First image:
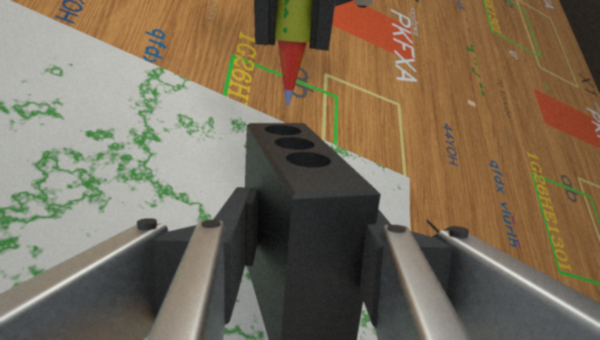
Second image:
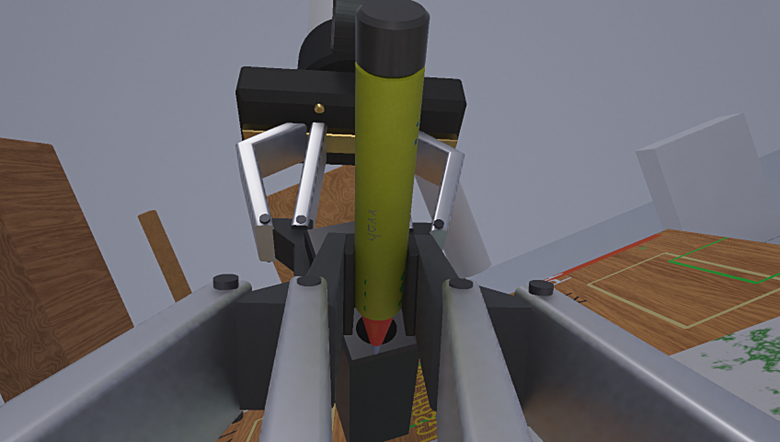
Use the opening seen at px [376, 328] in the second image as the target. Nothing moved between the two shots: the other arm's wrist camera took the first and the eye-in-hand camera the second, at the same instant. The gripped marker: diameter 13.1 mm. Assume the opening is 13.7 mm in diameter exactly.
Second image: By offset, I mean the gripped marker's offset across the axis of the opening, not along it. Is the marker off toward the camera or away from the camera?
toward the camera
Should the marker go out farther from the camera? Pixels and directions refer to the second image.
Yes
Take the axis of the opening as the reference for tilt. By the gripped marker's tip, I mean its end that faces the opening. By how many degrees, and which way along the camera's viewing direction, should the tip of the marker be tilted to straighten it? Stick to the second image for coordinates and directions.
2° toward the camera
